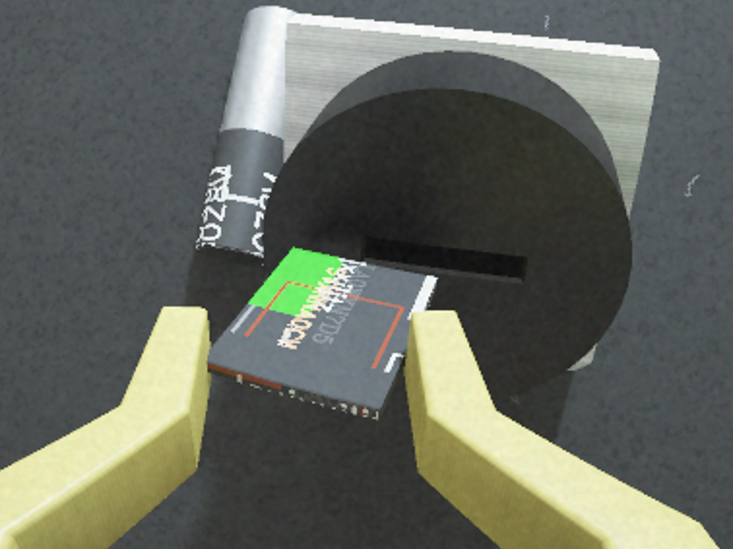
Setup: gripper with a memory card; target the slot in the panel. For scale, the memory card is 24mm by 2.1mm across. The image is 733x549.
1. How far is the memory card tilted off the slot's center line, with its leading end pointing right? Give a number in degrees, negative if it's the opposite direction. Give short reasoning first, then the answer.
Leading end at [363, 267]
30 mm back along its center line: [293, 381]
If it were straight, that would be at [315, 392]
The difference has a component of 24.5 px left
At about 7.88 px/mm, that's 24.5 / 7.88 = 3.1 mm
Its rear end leans asin(3.1 / 30) = 6° that way, so its leading end points right
Answer: 6
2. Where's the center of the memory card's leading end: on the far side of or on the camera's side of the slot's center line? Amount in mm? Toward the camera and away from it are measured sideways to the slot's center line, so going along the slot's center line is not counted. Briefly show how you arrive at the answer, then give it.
Leading end at [363, 267], slot at [443, 260]
Gap along the axis ≈ 4.3 mm
Pushed straight in, it lands at [368, 253]
Its miss has a component of 12.8 px away from the camera
Scale that way ≈ 5.07 px/mm
Offset = 12.8 / 5.07 = 2.5 mm
Answer: 2.5 mm to the far side
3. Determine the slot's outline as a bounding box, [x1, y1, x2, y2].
[364, 239, 524, 280]
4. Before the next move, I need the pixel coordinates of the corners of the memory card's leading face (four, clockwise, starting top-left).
[293, 247], [437, 276], [436, 288], [293, 257]
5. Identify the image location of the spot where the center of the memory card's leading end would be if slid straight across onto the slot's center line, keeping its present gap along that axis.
[440, 275]
